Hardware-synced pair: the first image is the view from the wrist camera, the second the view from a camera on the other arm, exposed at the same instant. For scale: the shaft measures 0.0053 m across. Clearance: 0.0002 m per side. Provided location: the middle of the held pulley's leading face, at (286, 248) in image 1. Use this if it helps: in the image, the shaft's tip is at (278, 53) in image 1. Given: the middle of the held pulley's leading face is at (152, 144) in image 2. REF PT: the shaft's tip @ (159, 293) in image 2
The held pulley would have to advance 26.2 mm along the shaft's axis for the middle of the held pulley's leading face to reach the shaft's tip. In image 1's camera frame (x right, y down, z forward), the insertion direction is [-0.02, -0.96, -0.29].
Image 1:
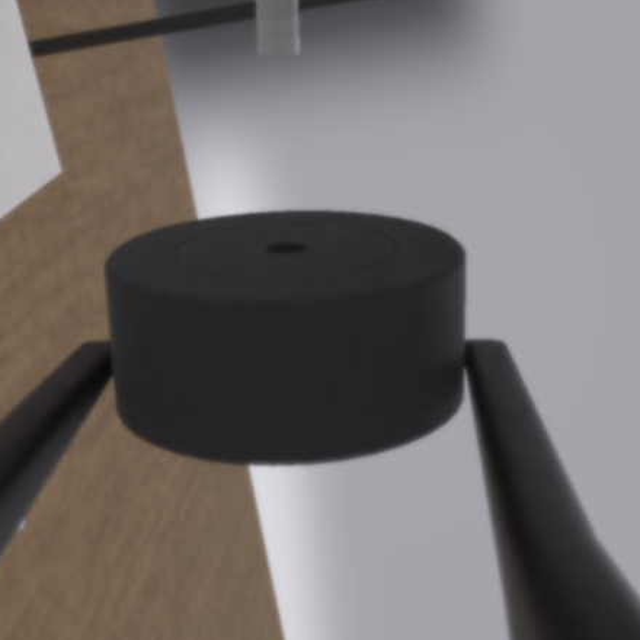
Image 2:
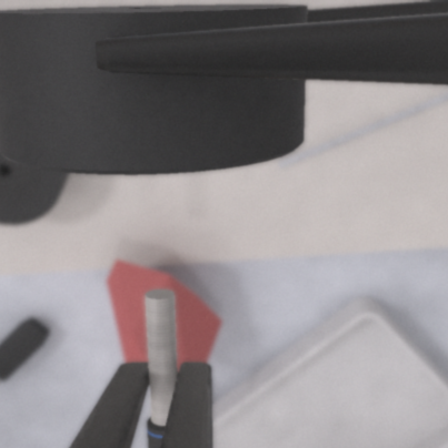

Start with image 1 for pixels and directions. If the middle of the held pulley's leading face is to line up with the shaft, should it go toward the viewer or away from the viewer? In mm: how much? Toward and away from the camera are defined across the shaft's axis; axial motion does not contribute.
0.0 mm
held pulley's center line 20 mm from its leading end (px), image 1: (291, 383)
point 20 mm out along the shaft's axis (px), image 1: (284, 204)
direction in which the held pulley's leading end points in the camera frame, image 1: [-0.02, -0.96, -0.29]
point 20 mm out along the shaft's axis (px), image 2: (154, 181)
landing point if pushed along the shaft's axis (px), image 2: (159, 293)
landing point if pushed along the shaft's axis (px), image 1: (278, 53)
